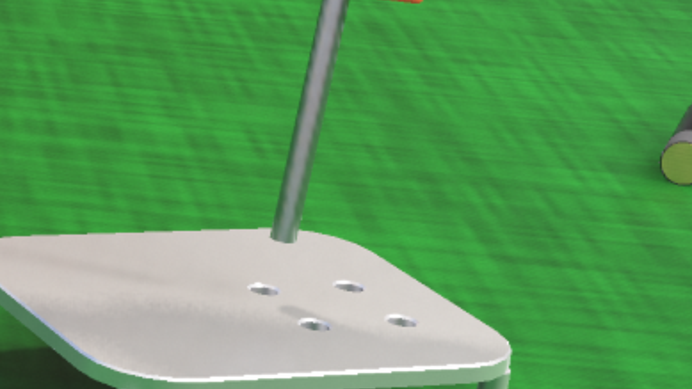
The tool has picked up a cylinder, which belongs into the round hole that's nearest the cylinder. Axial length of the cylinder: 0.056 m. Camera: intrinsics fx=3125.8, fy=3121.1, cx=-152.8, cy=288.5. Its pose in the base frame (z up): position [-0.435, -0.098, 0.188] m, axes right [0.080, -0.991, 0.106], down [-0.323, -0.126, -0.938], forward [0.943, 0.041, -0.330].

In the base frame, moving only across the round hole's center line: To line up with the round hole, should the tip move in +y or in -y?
+y
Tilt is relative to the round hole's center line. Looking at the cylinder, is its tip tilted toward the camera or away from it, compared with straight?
toward
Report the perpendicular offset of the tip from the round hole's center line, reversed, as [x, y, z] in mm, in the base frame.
[5.5, 1.2, 0.0]
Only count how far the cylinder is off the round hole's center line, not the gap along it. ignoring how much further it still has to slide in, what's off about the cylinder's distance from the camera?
it's too close
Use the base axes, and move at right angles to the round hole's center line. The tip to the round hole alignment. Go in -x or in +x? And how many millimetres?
+x, 5.5 mm
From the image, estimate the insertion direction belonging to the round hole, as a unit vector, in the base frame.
[0.00, 0.00, -1.00]
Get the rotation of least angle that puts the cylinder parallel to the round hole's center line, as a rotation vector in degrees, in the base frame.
[-4, -4, 0]
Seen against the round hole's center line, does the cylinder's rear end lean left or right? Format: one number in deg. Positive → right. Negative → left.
3
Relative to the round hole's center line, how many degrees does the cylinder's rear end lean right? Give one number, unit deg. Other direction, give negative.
3
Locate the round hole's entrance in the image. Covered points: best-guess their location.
(264, 289)
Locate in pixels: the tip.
(282, 239)
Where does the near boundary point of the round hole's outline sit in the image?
(263, 294)
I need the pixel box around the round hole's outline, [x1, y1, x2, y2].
[250, 284, 279, 294]
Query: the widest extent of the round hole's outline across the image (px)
29 px
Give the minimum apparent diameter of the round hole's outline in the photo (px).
9 px
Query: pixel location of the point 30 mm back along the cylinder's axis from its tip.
(320, 67)
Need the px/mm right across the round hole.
5.9
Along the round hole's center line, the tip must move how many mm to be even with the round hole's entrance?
11.0 mm
